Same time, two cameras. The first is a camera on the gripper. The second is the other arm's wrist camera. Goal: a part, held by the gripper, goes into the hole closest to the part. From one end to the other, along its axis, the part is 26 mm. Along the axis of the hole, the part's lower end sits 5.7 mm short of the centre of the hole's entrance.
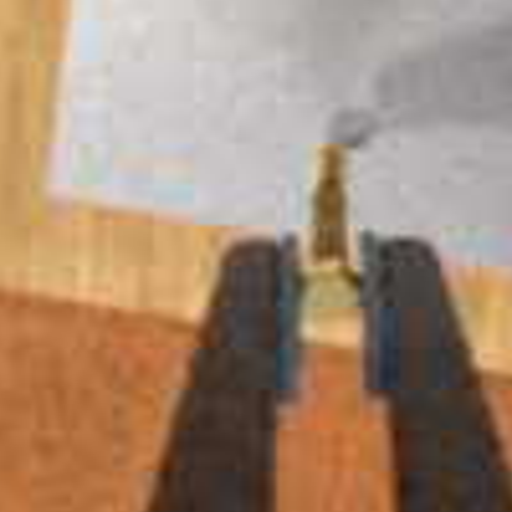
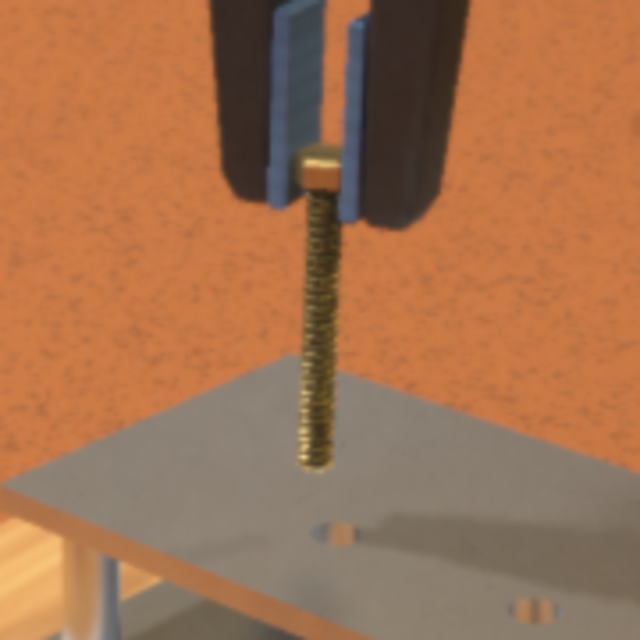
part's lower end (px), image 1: (328, 156)
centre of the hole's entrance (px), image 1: (351, 129)
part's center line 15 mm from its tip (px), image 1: (330, 234)
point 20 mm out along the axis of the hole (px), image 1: (355, 229)
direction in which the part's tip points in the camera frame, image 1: [-0.02, -0.50, 0.87]
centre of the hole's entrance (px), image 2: (336, 534)
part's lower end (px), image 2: (315, 464)
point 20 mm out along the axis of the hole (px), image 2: (346, 302)
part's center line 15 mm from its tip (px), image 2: (321, 288)
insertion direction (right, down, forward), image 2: [0.01, 0.88, 0.48]
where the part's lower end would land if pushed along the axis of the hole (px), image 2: (312, 528)
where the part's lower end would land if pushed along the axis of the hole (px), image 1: (328, 130)
